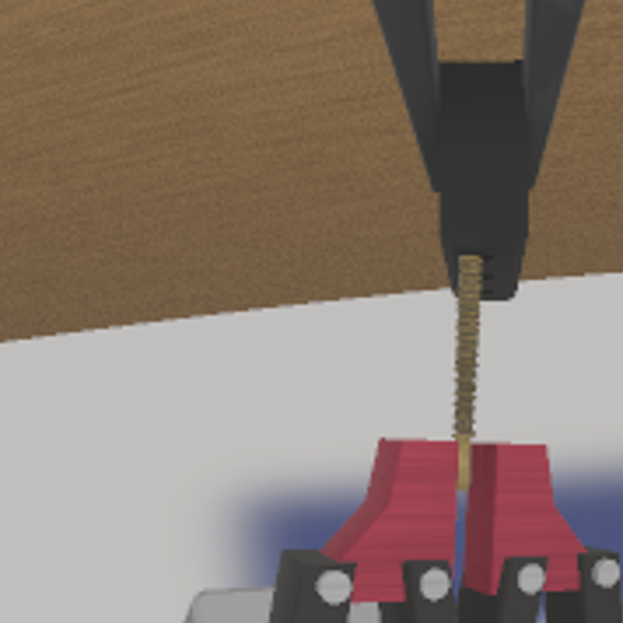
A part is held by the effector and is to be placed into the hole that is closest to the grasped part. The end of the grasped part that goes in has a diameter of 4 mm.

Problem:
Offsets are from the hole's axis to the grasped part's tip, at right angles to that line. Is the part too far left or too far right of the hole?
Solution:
left
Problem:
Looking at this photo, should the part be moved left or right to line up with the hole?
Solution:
It should be moved right.
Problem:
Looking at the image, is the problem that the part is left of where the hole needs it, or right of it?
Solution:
It's left of it.
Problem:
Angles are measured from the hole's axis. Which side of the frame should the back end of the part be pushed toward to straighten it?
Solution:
Right
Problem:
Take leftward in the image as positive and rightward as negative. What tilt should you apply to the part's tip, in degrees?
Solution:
3°
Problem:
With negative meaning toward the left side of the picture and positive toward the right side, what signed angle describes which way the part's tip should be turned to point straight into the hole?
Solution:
-3°
